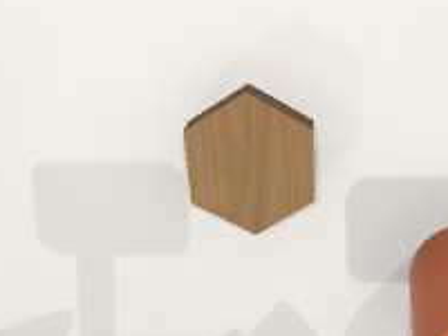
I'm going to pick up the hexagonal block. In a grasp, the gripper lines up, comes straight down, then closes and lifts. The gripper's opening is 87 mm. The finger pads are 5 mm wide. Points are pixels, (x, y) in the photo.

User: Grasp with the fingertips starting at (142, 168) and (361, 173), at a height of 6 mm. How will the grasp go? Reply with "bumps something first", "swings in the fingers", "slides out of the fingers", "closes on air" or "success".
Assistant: success
